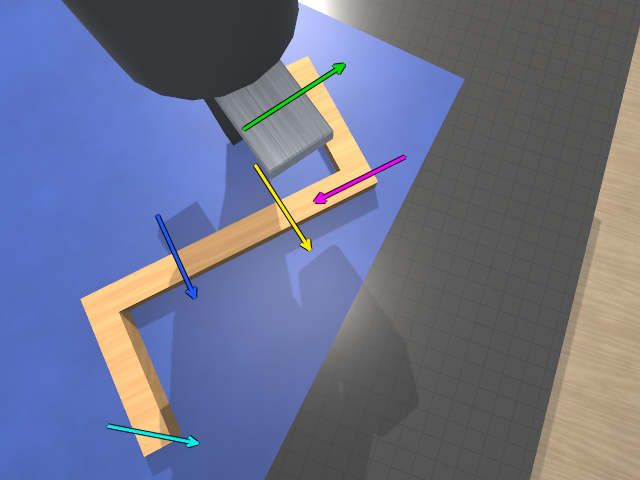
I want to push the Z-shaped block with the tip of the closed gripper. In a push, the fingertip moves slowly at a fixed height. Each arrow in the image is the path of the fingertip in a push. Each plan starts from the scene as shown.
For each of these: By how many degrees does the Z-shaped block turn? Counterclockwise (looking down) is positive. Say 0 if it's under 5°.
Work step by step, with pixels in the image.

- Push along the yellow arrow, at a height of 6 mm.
Center of mass: (235, 240)
Path: (255, 165) to (309, 248)
Looking along the push, its line passes 32 mm left of the center of mass.
Pushing on the left turns it clockwise.
Answer: -17

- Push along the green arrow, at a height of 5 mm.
Center of mass: (235, 240)
Path: (244, 128) to (343, 65)
Looking along the push, its line passes 52 mm left of the center of mass.
Pushing on the left turns it clockwise.
Answer: -8
